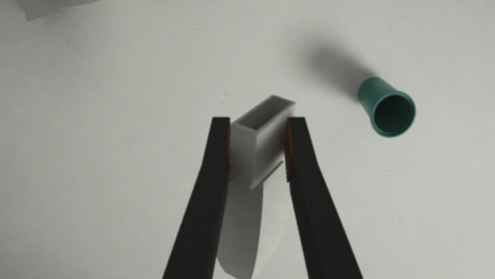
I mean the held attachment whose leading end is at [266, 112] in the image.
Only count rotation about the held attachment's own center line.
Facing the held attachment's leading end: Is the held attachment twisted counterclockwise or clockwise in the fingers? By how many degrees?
32° clockwise
